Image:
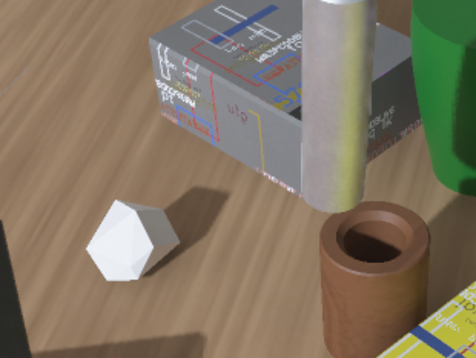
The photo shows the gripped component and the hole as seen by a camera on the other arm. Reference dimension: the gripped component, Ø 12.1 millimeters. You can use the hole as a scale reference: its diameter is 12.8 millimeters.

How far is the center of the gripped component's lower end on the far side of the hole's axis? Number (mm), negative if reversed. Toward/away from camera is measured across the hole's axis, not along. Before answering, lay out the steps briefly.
Lower end at [332, 194], hole at [374, 236]
Gap along the axis ≈ 11.5 mm
Pushed straight in, it lands at [333, 239]
Its miss has a component of 2.5 px to the near side
Scale that way ≈ 3.38 px/mm
Offset = 2.5 / 3.38 = 0.7 mm
Answer: -0.7
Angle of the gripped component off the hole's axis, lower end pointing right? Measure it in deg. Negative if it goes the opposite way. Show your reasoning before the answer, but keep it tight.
Lower end at [332, 194]
30 mm back along its center line: [337, 67]
If it were straight, that would be at [328, 58]
The difference has a component of 9.5 px right
At about 5.87 px/mm, that's 9.5 / 5.87 = 1.6 mm
Its top leans asin(1.6 / 30) = 3° that way, so its lower end points left
Answer: -3
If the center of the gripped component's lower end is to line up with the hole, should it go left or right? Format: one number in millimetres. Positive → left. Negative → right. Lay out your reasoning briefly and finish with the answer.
Lower end at [332, 194], hole at [374, 236]
Gap along the axis ≈ 11.5 mm
Pushed straight in, it lands at [333, 239]
Its miss has a component of 40.8 px left
Scale that way ≈ 5.0 px/mm
Offset = 40.8 / 5.0 = 8.2 mm
Answer: -8.2
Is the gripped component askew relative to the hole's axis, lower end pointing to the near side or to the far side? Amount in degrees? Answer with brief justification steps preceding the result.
Lower end at [332, 194]
30 mm back along its center line: [337, 67]
If it were straight, that would be at [328, 58]
The difference has a component of 8.9 px to the near side
At about 3.37 px/mm, that's 8.9 / 3.37 = 2.6 mm
Its top leans asin(2.6 / 30) = 5° that way, so its lower end points to the far side
Answer: far side, 5 degrees
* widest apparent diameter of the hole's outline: 64 px
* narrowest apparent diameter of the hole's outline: 43 px
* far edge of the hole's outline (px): [374, 215]
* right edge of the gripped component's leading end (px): [357, 195]
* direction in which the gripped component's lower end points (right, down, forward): [-0.06, 0.58, 0.81]
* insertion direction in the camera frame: [0.00, 0.65, 0.76]
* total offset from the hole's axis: 8.2 mm
